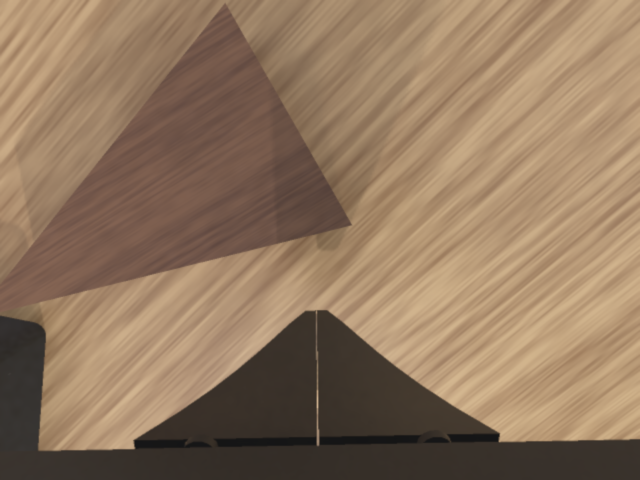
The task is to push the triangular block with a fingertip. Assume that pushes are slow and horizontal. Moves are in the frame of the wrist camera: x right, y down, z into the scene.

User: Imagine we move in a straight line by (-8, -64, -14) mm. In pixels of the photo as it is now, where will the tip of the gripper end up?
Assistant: (291, 141)

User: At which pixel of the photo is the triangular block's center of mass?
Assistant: (194, 189)

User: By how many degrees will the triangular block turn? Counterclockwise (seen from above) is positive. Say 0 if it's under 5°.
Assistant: 33
